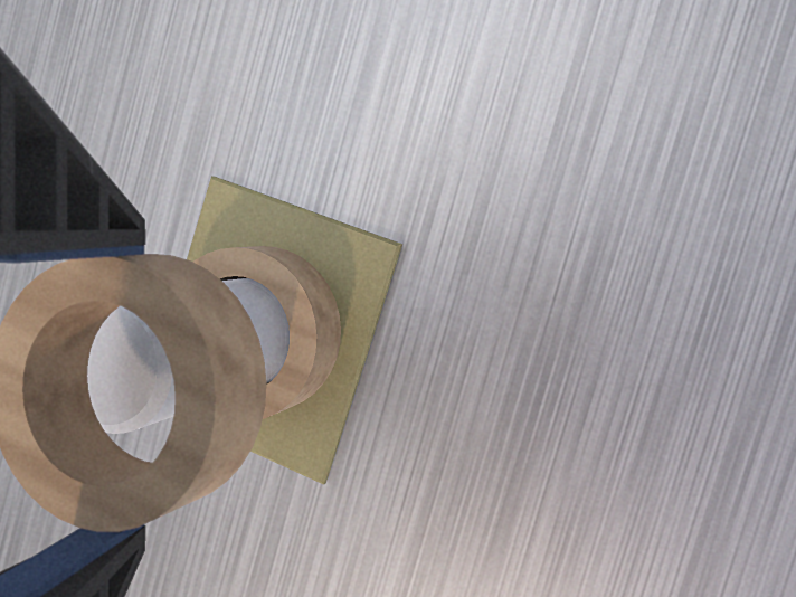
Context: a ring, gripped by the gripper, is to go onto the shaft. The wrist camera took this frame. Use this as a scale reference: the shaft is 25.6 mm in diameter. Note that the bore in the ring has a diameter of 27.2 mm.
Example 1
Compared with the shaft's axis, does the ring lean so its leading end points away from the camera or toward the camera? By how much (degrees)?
2° toward

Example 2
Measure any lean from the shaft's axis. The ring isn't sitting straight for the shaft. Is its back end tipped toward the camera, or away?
Away

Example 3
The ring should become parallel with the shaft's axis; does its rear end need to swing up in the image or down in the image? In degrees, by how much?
1° down

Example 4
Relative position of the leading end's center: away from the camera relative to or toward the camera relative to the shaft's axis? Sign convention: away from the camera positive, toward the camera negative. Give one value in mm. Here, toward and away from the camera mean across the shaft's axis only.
-18.9

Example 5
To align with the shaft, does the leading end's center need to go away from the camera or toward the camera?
Away
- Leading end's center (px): [156, 378]
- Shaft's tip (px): [105, 365]
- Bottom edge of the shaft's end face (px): [118, 423]
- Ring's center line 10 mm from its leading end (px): [117, 388]
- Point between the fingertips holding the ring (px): [124, 384]
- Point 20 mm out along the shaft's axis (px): [31, 382]
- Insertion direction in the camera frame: [0.31, 0.00, 0.95]
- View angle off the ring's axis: 36°
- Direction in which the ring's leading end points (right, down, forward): [0.35, 0.01, 0.93]
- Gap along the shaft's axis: 13.8 mm
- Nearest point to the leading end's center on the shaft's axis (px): [56, 376]
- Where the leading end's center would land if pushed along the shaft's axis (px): [199, 366]
